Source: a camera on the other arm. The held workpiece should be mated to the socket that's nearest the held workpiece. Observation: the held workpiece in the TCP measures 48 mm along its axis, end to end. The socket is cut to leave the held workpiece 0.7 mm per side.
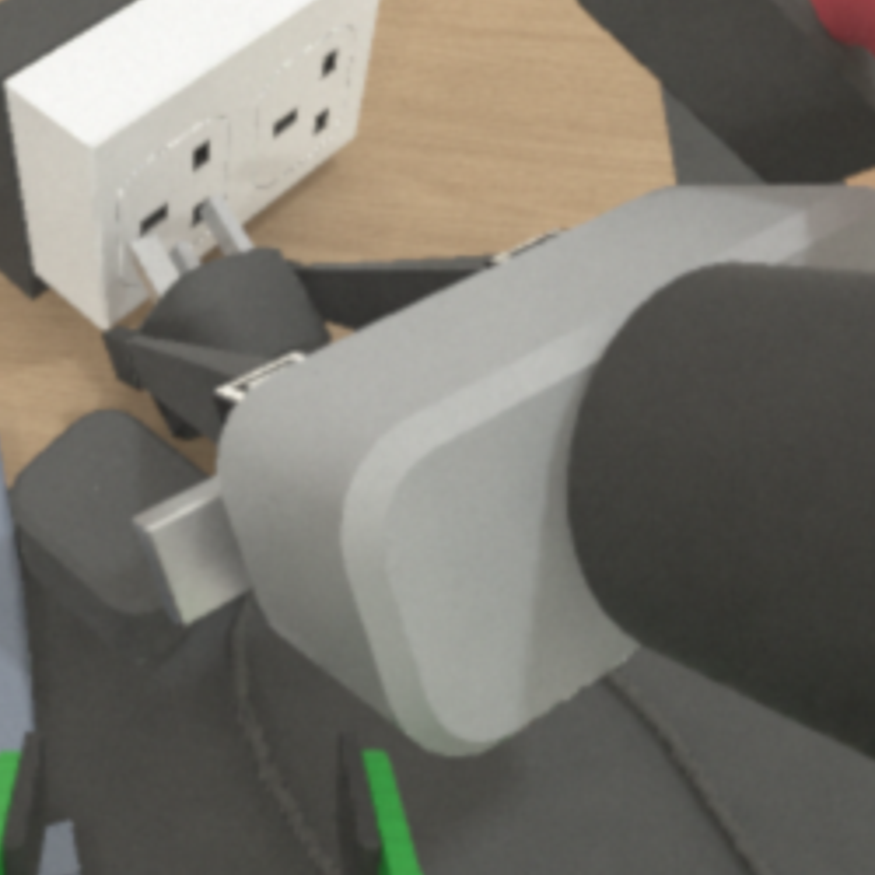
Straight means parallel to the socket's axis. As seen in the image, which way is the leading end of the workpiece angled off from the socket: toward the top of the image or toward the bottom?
top

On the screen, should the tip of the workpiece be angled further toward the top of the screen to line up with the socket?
No

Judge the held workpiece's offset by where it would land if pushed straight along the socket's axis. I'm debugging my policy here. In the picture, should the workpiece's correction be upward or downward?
Upward

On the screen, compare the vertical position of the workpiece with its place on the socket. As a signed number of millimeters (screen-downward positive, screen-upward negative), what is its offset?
+7.9 mm

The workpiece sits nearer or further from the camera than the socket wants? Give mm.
Nearer, 3.9 mm.

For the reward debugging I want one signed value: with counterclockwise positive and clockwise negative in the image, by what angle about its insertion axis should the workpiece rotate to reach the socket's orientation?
14.8°

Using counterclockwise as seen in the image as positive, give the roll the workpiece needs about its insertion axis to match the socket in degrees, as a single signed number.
14.8

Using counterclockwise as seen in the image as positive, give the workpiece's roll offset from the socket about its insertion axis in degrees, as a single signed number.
-14.8
